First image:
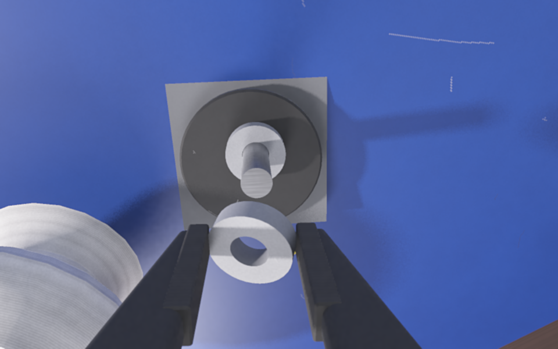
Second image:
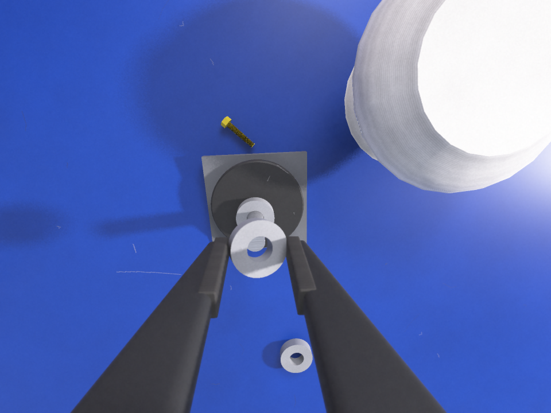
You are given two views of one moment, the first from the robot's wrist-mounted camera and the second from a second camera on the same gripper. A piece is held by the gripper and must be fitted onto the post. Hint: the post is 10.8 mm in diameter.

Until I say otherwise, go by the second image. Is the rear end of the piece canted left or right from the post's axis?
Right
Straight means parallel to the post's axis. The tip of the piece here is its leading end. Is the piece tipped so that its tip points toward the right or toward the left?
Its tip points toward the left.
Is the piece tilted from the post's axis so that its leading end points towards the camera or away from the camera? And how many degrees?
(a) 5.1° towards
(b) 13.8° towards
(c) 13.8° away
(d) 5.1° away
c
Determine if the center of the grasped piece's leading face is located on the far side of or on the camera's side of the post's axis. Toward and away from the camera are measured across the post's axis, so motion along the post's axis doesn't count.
Camera's side
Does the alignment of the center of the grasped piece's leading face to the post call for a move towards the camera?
No
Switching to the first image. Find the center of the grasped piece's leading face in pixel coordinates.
x=255, y=234
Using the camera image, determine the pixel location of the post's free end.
x=256, y=183
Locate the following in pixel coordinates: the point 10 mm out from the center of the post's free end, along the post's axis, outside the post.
x=256, y=194
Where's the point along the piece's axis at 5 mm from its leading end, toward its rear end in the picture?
x=251, y=246
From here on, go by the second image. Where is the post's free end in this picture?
x=255, y=242
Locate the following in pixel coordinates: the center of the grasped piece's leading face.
x=255, y=245
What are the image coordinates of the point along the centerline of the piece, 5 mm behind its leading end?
x=258, y=247
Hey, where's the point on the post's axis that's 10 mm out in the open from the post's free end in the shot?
x=254, y=252
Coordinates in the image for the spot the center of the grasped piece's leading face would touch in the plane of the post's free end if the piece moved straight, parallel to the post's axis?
x=255, y=227
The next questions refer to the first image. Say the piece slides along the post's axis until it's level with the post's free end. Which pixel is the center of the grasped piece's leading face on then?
x=255, y=207
